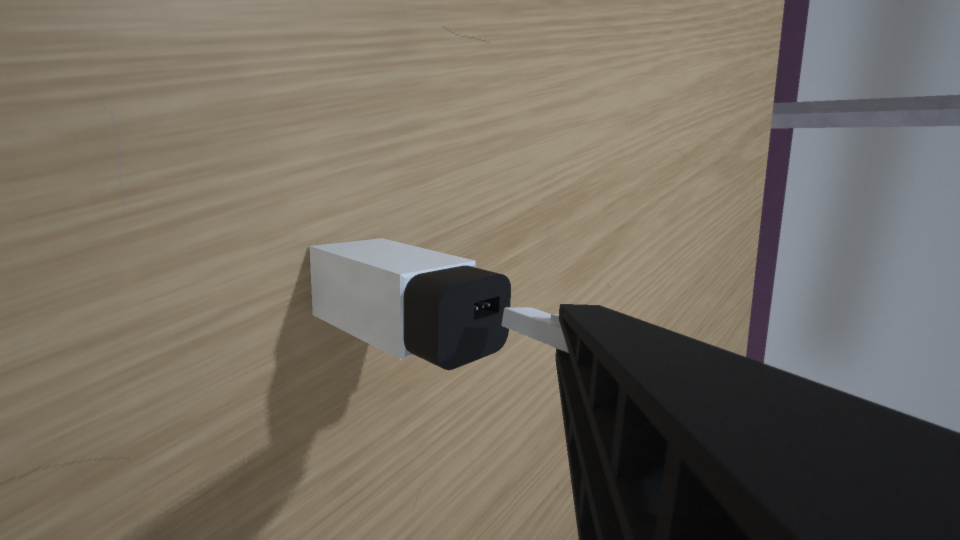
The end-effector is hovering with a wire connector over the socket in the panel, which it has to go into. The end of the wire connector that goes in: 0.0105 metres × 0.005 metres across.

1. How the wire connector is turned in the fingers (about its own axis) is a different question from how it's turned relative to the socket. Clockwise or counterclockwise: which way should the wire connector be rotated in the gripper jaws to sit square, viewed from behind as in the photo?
Counterclockwise
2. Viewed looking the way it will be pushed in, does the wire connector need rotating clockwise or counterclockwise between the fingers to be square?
counterclockwise
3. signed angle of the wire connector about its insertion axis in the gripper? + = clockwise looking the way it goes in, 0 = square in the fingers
+10°
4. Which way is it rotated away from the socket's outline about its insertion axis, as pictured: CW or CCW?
CW
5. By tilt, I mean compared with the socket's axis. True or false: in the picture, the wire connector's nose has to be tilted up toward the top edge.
False
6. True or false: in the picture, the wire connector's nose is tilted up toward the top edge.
True
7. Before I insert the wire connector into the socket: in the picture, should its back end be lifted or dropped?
Lifted
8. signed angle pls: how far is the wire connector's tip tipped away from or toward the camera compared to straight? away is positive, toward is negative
+6°
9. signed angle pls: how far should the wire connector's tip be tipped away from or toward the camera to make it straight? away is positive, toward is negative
-6°
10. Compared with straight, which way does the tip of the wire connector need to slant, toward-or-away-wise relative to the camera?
Toward the camera
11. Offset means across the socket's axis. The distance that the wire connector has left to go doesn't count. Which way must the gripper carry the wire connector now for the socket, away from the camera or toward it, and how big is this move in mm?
Away from the camera, 1.6 mm.
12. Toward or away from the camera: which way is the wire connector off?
Toward the camera
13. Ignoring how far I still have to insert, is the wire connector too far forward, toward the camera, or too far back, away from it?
It's too far forward.
